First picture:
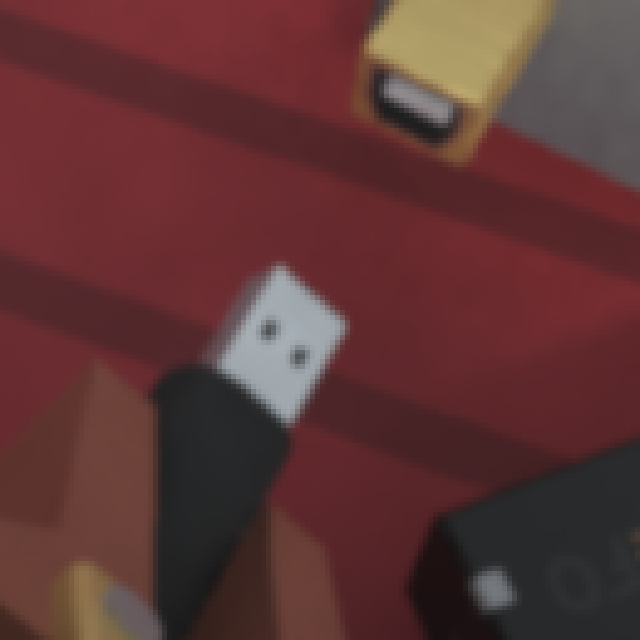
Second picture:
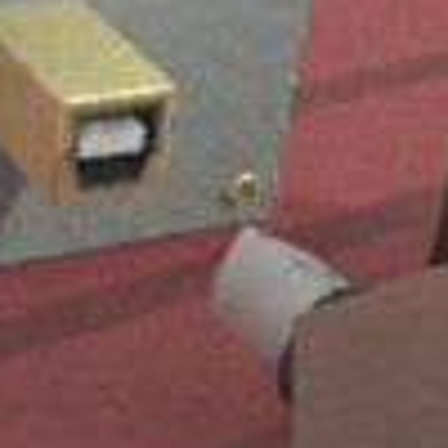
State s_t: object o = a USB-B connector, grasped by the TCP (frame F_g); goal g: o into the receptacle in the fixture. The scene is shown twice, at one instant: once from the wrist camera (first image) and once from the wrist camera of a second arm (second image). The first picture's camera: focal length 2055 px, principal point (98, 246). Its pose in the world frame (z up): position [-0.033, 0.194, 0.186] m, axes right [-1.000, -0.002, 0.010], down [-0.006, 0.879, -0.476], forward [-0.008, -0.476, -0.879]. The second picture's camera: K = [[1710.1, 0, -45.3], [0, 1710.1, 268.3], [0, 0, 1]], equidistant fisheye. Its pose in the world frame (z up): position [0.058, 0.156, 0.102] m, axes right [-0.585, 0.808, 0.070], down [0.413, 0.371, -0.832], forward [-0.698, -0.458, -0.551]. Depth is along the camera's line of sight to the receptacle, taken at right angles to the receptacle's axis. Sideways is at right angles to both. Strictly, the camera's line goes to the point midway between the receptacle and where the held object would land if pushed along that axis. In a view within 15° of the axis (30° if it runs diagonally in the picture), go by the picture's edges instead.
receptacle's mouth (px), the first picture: (412, 109)
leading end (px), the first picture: (289, 303)
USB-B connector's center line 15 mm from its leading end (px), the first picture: (211, 437)
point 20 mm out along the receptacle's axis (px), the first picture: (309, 276)
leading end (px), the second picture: (252, 277)
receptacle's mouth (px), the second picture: (115, 147)
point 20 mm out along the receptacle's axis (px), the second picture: (227, 263)
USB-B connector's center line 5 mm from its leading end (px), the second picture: (288, 306)
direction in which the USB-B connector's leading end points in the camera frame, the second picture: [-0.43, -0.45, 0.78]
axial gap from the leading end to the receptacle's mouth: 23.7 mm
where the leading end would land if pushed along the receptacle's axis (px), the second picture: (116, 137)
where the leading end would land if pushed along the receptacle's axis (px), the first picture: (413, 103)
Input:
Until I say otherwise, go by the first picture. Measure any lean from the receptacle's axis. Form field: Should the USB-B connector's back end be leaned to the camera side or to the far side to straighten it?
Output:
The back end should be leaned 5.1° to the far side.
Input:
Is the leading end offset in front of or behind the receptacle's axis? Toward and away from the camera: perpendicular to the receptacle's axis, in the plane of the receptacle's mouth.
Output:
in front
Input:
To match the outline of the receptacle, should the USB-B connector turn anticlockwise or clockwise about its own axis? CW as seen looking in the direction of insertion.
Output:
anticlockwise
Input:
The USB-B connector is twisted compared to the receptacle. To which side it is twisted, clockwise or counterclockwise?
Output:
Clockwise
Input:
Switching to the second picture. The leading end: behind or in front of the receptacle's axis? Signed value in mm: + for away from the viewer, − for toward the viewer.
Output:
-0.7
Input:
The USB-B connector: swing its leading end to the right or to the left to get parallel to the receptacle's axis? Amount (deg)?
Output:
4.9° right
